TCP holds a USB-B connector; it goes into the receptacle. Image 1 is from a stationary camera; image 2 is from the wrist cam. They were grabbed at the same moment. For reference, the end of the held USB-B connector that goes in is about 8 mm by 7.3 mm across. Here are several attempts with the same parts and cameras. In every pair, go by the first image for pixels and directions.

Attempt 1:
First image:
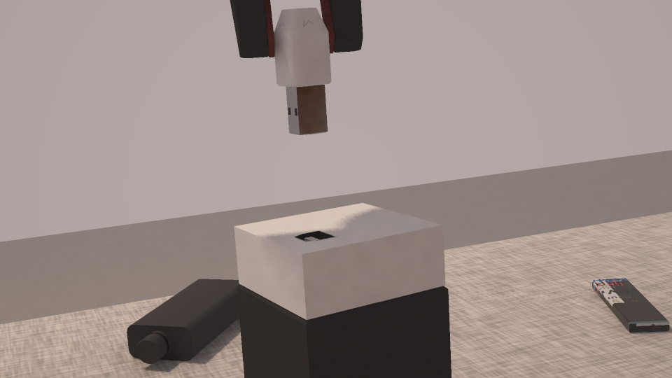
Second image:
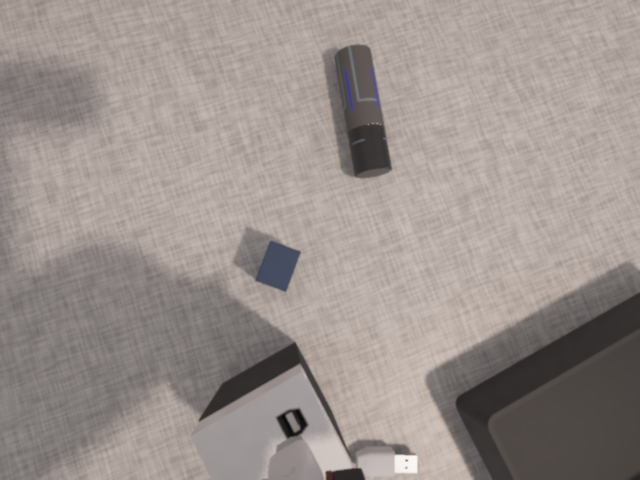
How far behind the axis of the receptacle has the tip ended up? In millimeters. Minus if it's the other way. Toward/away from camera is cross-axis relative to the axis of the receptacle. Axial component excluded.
-0.1

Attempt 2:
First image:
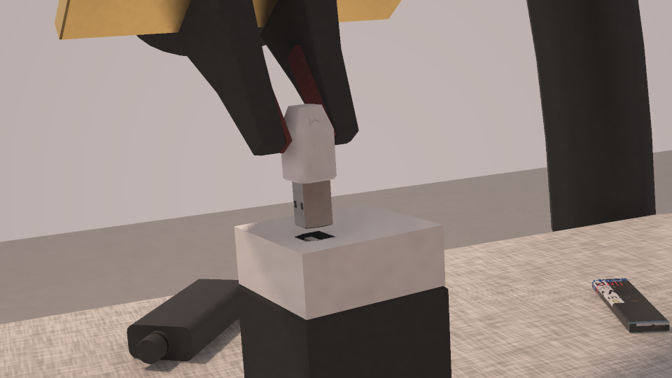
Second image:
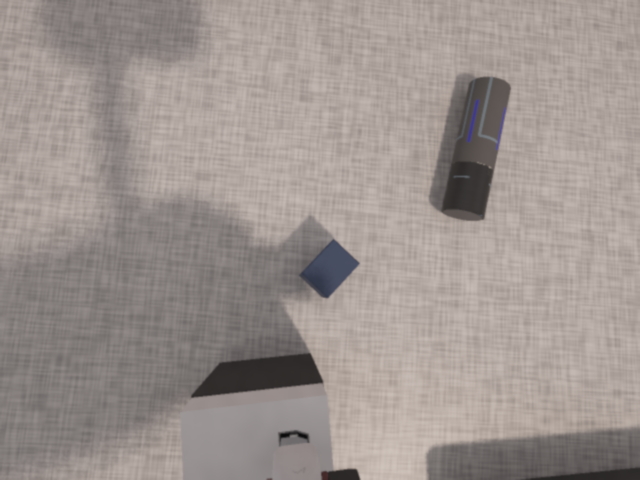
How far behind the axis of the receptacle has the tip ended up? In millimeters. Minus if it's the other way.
0.0

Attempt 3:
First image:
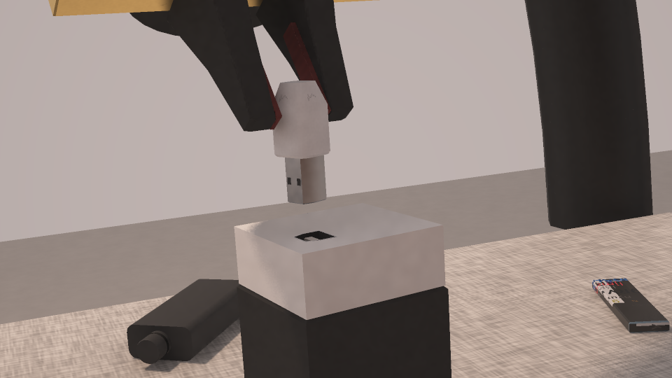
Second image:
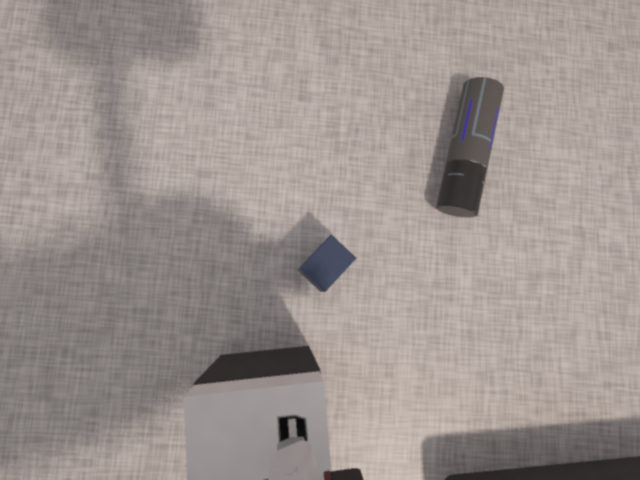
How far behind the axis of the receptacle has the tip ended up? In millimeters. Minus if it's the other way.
2.4

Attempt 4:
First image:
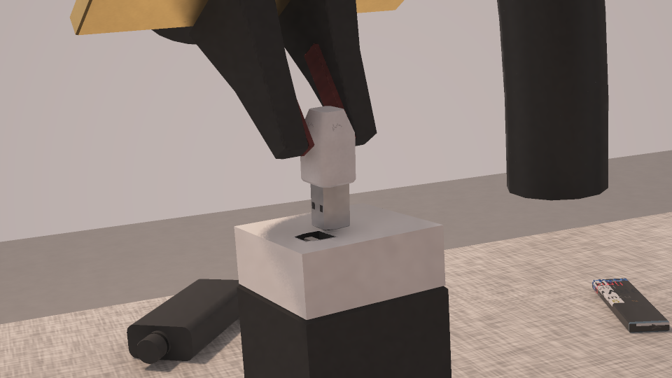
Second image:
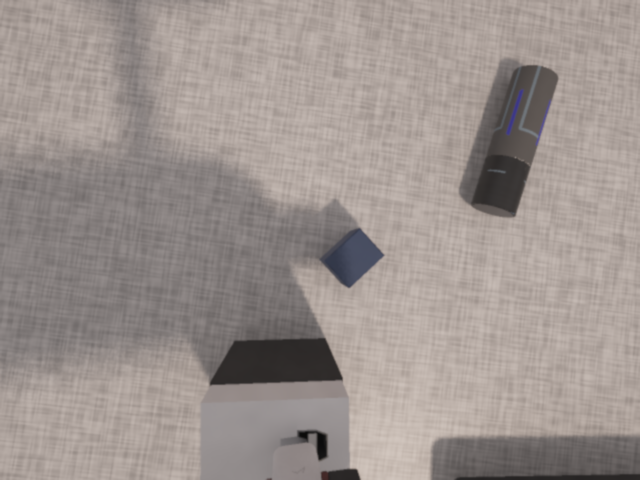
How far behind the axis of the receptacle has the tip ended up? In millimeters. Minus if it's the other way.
2.7

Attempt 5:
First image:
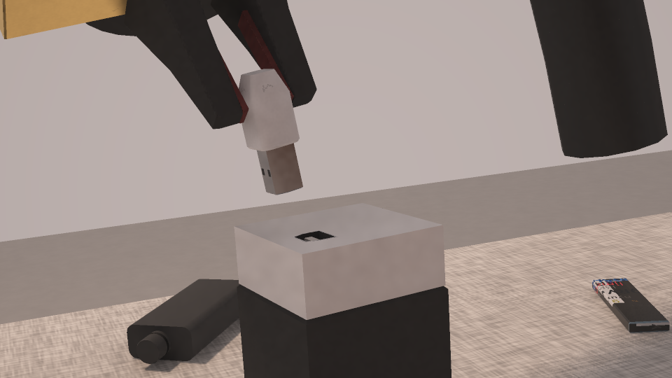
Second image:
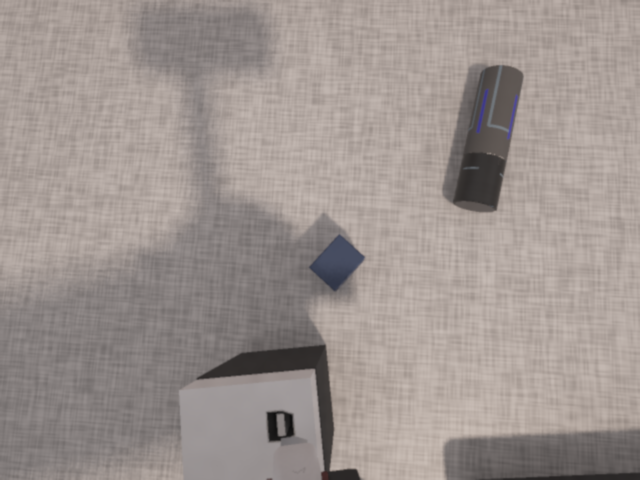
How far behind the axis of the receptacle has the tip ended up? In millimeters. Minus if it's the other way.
0.7

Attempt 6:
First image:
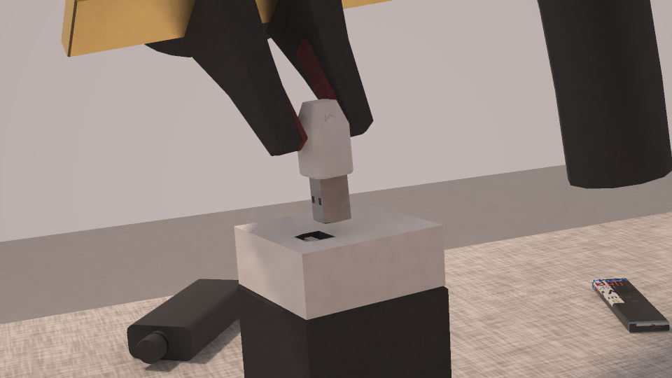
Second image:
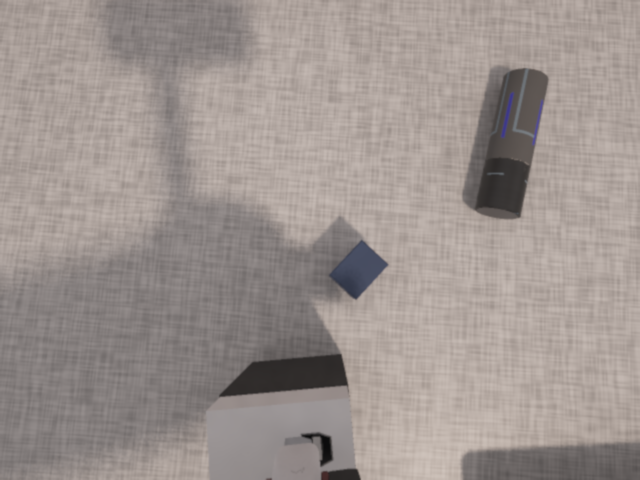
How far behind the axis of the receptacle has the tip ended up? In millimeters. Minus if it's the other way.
1.2
